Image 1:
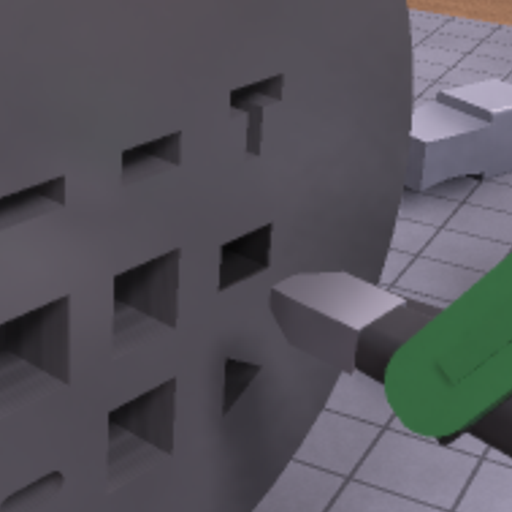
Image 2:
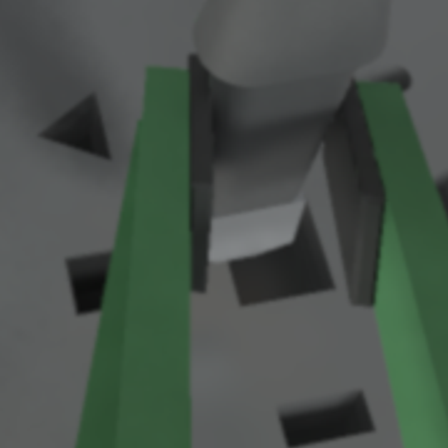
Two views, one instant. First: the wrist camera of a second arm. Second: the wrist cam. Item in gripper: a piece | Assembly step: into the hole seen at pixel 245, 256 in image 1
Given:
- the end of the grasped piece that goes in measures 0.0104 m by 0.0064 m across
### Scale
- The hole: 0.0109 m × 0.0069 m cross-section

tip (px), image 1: [281, 290]
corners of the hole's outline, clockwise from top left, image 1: [222, 246], [270, 224], [267, 266], [219, 290]
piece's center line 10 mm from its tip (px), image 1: [344, 320]
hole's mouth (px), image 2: [115, 278]
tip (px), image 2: [233, 246]
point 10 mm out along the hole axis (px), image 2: [121, 245]
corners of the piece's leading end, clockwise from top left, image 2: [209, 238], [249, 230], [257, 254], [216, 262]
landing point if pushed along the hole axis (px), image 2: [215, 298]
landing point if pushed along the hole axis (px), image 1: [192, 252]

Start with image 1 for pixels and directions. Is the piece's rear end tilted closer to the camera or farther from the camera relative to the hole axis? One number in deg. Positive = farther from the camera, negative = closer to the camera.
+2

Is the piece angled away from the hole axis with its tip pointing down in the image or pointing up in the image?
up

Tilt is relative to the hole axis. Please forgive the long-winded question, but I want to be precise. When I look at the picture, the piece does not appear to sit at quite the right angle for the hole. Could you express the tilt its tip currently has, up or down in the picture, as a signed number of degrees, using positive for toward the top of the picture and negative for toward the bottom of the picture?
+2°

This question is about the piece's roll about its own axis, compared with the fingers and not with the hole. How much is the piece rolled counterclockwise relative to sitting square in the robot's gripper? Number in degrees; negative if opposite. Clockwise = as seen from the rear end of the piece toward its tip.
+18

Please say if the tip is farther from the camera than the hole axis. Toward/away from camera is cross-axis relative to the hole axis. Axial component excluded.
no
